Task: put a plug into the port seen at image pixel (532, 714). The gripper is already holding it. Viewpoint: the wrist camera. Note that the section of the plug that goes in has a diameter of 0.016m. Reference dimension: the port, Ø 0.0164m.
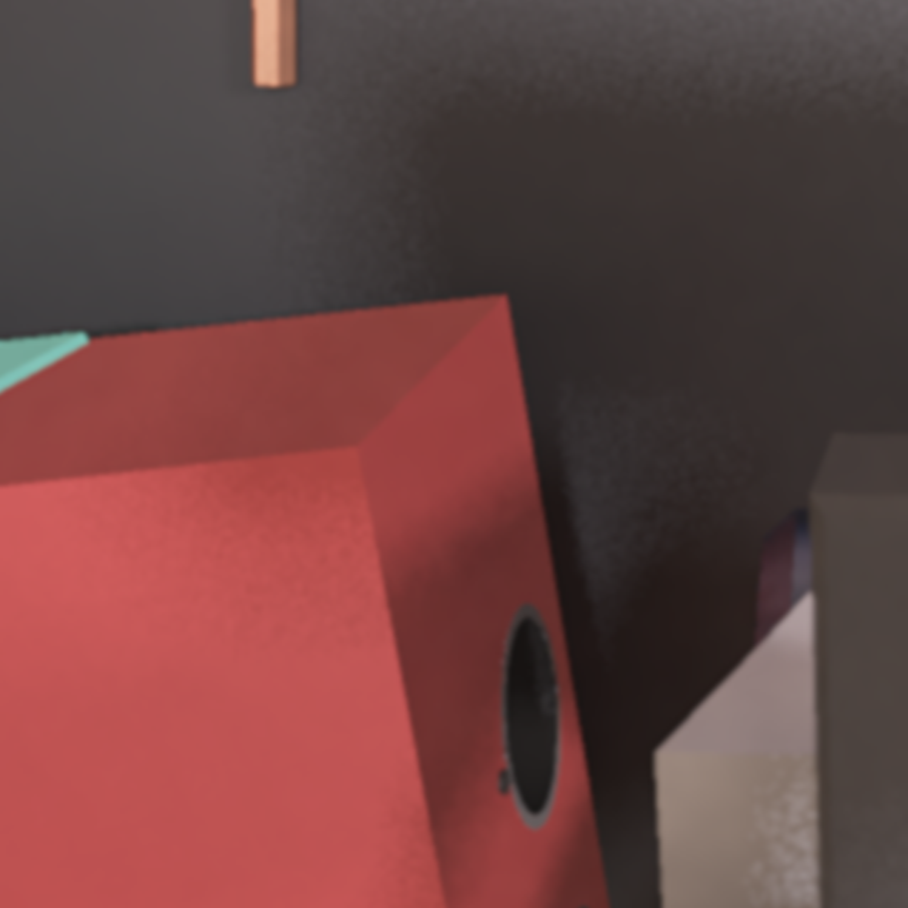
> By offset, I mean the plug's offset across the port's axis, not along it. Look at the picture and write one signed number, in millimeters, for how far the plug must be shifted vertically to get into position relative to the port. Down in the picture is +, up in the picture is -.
+6.2 mm

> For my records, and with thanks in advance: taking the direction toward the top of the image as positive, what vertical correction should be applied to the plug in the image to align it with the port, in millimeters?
-6.2 mm

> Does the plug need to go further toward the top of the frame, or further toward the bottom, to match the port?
Further toward the bottom

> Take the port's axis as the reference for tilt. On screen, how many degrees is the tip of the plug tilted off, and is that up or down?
9°, up

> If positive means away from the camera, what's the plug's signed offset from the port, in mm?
-12.9 mm

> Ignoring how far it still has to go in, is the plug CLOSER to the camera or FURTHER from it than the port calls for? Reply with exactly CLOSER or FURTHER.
CLOSER

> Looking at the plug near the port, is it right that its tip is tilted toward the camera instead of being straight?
Yes
